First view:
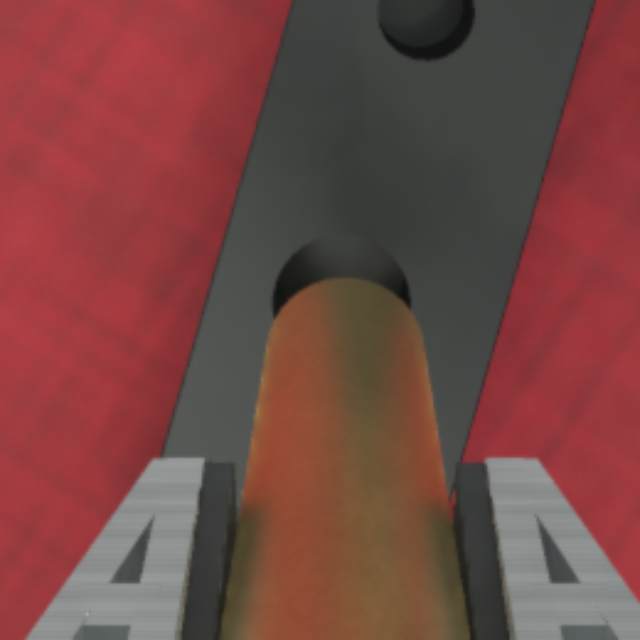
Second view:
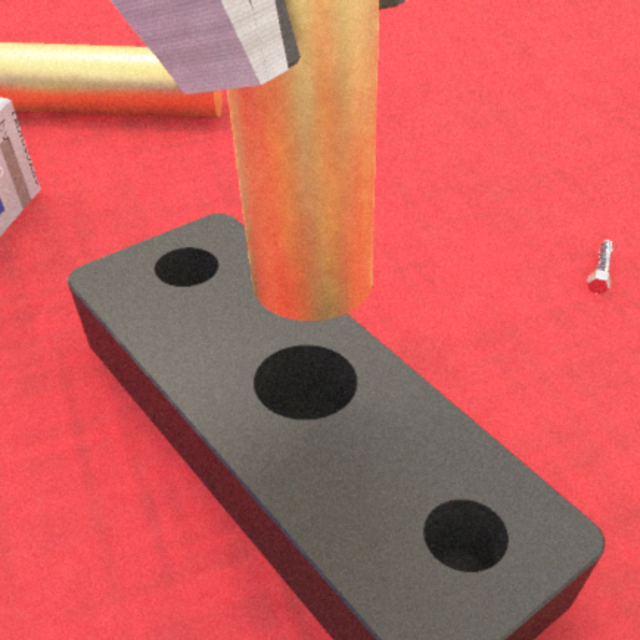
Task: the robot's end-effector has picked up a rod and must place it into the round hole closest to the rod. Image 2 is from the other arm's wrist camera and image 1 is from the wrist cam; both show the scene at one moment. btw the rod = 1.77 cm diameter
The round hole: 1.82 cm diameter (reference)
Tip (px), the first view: [345, 355]
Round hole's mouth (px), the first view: [341, 304]
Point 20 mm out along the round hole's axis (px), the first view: [340, 364]
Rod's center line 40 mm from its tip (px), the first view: [345, 578]
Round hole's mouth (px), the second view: [305, 380]
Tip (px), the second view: [312, 281]
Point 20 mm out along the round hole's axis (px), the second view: [303, 290]
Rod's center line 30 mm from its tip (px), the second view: [301, 72]
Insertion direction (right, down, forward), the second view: [-0.04, 0.63, 0.78]
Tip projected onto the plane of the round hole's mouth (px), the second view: [314, 388]
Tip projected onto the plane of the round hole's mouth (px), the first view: [345, 287]

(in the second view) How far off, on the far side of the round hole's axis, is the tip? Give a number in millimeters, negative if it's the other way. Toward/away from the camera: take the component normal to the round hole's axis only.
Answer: -1.7

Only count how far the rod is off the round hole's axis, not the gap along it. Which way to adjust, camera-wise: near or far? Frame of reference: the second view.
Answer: Far.

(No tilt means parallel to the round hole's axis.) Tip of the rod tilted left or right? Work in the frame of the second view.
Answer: Right

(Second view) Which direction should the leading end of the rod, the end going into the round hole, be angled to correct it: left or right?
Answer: left

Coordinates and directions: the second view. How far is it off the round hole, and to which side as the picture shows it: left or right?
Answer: 1.4 mm to the right

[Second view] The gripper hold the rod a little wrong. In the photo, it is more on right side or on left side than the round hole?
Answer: Right side

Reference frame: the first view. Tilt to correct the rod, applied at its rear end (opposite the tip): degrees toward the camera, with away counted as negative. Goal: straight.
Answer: 2°

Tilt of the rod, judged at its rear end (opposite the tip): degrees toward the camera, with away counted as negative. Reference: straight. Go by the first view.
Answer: -2°

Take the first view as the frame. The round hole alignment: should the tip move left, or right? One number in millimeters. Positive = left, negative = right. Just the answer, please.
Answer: 0.5
